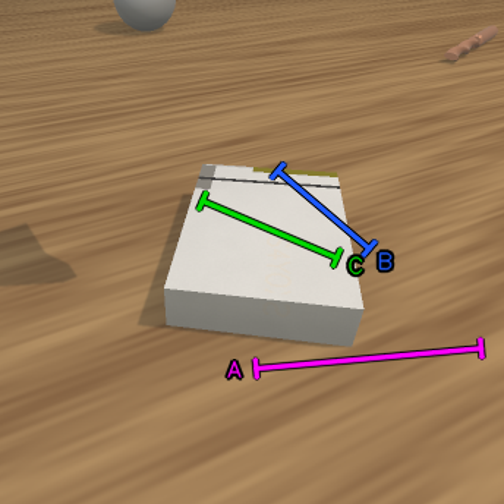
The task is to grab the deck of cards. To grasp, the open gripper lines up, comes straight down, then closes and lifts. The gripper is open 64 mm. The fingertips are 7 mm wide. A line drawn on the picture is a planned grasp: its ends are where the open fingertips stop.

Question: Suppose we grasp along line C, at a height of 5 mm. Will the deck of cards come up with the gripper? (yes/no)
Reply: no
